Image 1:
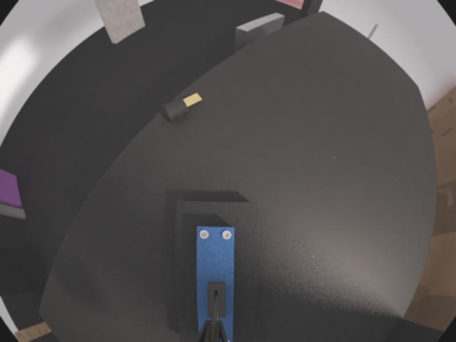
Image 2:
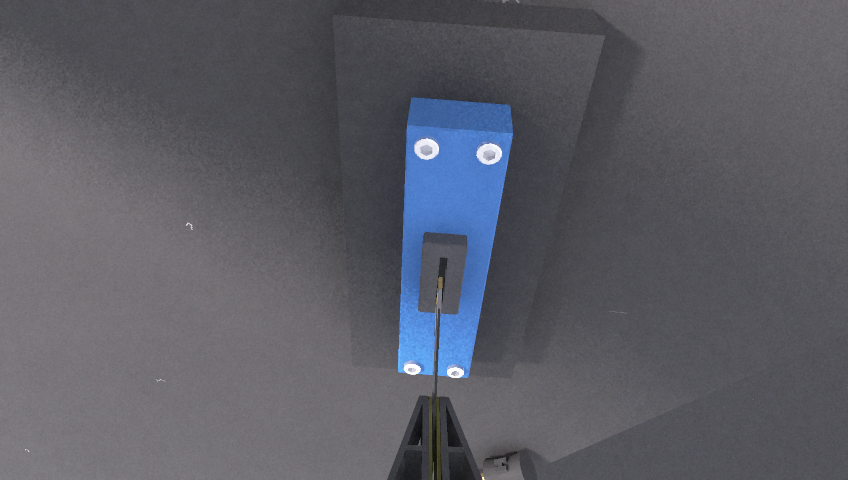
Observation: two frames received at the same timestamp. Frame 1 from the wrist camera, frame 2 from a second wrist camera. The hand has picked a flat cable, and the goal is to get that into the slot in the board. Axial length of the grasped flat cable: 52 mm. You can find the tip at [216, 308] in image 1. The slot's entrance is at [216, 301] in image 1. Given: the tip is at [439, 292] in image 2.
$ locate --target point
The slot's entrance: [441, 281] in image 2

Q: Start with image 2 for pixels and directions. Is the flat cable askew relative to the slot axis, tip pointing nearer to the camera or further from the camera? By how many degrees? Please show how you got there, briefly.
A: If it were straight, the flat cable would be seen about 47° from end-on
It's seen about 62° from end-on
Its rear end leans 62 - 47 = 15° further from the camera, so its tip points nearer to the camera
=> Nearer, 15 degrees

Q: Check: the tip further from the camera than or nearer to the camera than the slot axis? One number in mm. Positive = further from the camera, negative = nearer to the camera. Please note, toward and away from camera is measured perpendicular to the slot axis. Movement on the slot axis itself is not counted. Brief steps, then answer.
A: Image 2: tip at [439, 292], slot at [441, 281]
Image 1: tip at [216, 308], slot at [216, 301]
Let g be the gap along the axis, d the offset away from image 2's camera, and s the offset to the right in image 2
s ≈ -0.5 mm
In image 2 it looks 3.4 mm out along the axis: 0.72 g + 0.69 d = 3.4
In image 1 it looks 5.0 mm out along the axis: 0.46 g - 0.89 d + 0.08 s = 5.0
Solving: g = 6.8 mm, d = -2.2 mm
=> -2.2

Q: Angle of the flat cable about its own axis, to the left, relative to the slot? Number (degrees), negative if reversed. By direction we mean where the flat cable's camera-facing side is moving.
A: 0
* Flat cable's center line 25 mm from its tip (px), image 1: [215, 318]
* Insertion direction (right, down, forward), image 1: [-0.04, 0.30, 0.95]
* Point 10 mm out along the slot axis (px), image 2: [440, 305]
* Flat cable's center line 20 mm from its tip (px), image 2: [436, 356]
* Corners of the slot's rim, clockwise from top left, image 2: [439, 258], [447, 258], [442, 303], [435, 302]
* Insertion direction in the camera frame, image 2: [0.06, -0.67, 0.74]
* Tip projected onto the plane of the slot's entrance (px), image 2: [439, 276]
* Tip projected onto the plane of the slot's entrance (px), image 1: [217, 304]

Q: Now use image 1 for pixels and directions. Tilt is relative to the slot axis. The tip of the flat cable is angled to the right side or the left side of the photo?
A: It is angled to the right side.
